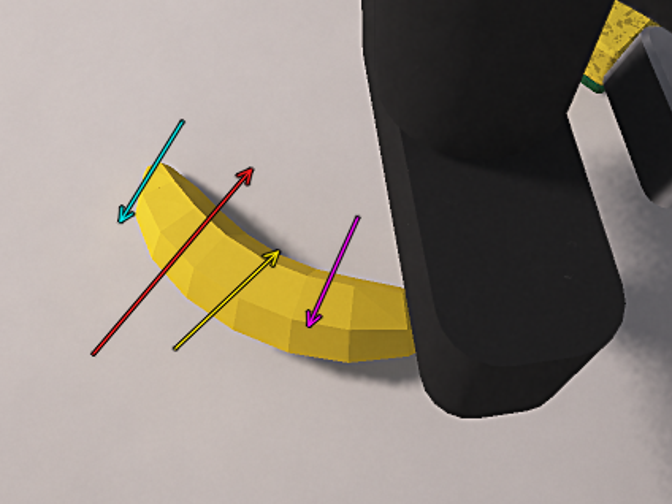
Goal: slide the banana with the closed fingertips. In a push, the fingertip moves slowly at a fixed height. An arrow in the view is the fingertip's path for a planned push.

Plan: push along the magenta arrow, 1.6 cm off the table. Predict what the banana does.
It slides, and turns clockwise by about 25° (seen from above).
